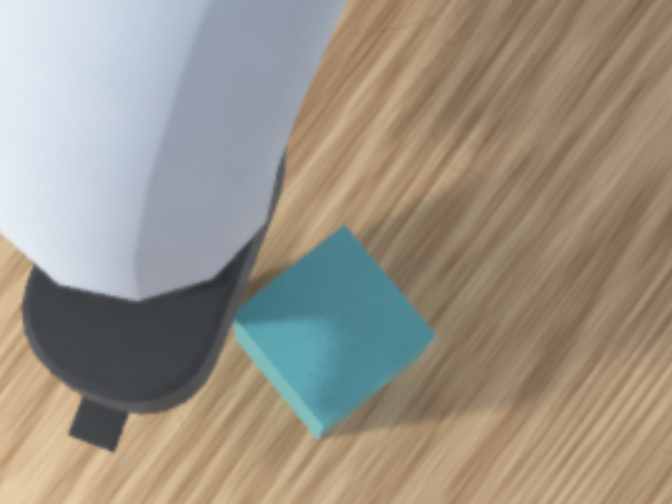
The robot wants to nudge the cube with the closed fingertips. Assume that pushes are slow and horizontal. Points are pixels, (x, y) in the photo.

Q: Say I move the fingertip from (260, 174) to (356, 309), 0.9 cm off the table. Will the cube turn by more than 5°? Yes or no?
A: Yes

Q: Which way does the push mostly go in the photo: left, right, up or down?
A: down
